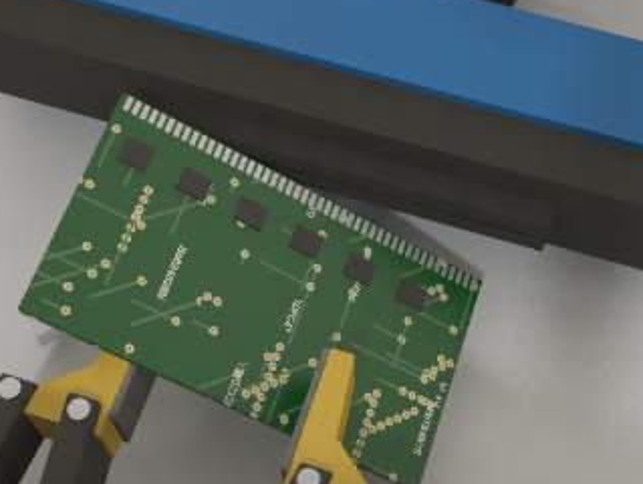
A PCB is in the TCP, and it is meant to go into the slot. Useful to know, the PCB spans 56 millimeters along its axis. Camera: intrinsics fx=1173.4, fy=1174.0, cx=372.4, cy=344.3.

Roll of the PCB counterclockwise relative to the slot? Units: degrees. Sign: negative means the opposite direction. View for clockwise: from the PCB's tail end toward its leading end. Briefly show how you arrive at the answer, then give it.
Across its leading end, its midline runs from (132, 98) to (472, 276)
Matched to the slot, that would run from (129, 141) to (497, 243)
So it's rolled about 24° clockwise
Answer: -24

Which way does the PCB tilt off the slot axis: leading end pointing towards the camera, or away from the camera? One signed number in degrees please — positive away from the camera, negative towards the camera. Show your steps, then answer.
Leading end at (310, 191)
50 mm back along its center line: (236, 382)
If it were straight, that would be at (236, 383)
The difference has a component of 1.3 px towards the camera
At about 1.5 px/mm, that's 1.3 / 1.5 = 0.9 mm
Its tail end leans asin(0.9 / 50) = 1° that way, so its leading end points away from the camera
Answer: 1

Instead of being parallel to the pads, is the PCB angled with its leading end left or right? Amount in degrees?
0°

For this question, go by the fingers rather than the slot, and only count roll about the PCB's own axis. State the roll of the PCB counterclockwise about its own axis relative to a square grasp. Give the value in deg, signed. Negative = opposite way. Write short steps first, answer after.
Across its leading end, its midline runs from (132, 98) to (472, 276)
Square in the fingers, that would run from (129, 141) to (497, 243)
So it's rolled about 24° clockwise
Answer: -24

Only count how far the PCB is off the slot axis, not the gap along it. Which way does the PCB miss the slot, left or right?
left

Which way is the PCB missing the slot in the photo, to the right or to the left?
It's missing it to the left.

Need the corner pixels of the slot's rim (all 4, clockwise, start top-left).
(146, 127), (517, 229), (516, 233), (147, 132)

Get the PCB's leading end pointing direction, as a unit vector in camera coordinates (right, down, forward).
[0.30, -0.87, 0.40]

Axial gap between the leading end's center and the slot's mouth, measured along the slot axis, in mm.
4.3 mm

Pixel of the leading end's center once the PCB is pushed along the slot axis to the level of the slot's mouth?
(316, 176)
